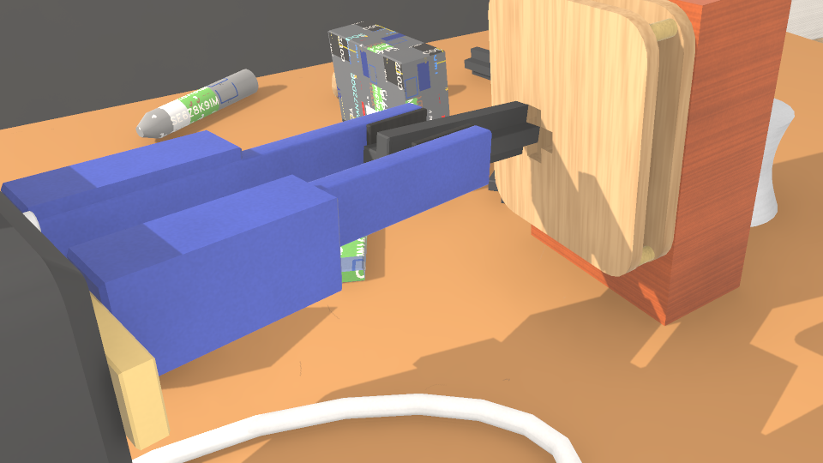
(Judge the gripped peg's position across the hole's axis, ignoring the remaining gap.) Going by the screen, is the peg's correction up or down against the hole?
The correction is down on the screen.
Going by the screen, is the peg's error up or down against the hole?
The error is up on the screen.
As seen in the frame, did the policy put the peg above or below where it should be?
Above
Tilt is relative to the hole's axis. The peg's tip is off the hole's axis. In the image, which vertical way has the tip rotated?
Down
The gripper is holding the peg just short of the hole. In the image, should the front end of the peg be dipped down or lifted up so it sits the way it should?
up
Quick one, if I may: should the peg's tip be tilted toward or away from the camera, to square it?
Toward
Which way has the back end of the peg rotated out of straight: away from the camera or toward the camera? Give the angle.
Toward the camera, 15°
